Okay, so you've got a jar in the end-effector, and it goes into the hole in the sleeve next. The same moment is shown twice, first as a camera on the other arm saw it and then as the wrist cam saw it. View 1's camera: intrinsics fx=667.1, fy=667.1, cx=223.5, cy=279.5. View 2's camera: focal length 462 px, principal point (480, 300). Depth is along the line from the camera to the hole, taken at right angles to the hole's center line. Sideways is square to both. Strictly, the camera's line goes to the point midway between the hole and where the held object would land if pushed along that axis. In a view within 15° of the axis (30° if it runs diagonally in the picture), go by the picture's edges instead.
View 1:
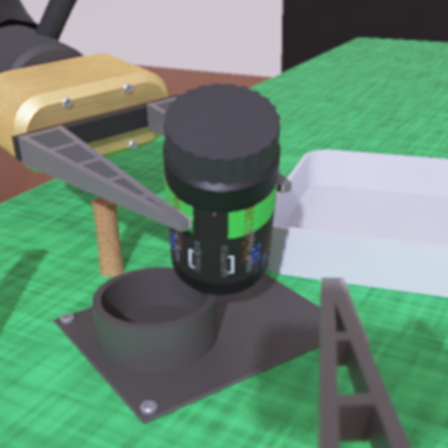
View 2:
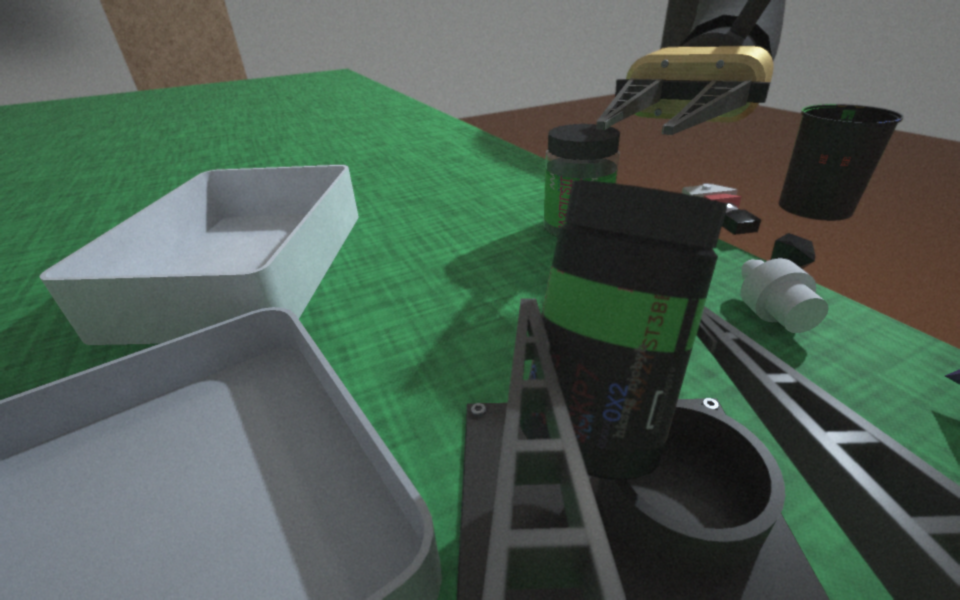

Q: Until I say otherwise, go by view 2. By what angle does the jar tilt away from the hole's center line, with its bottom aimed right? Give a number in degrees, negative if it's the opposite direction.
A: -2
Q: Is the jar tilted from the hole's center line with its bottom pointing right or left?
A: left
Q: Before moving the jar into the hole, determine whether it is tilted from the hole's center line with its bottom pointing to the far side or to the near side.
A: near side
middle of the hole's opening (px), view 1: (154, 295)
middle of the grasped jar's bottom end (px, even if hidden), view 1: (220, 258)
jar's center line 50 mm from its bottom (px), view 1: (221, 179)
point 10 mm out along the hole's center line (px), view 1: (152, 275)
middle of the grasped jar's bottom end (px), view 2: (586, 441)
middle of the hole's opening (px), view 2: (689, 459)
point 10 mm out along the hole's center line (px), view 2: (696, 439)
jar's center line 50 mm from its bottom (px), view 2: (622, 293)
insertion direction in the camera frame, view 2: [0.05, 0.83, 0.55]
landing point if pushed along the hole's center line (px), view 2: (584, 458)
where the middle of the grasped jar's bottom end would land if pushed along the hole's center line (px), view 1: (220, 274)
